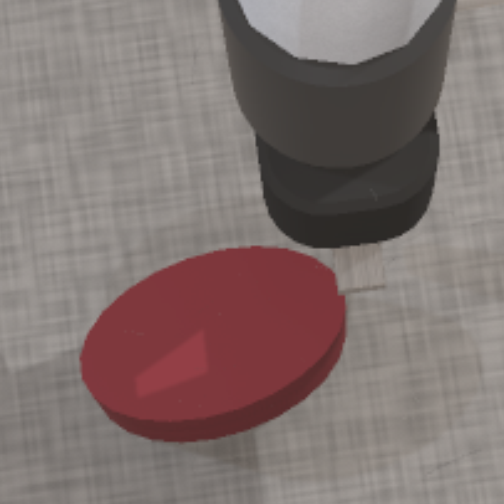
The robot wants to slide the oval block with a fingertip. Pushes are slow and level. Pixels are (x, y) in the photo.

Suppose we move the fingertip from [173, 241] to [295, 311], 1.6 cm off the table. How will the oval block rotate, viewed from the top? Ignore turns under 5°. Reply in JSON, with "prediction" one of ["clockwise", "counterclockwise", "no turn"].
{"prediction": "clockwise"}
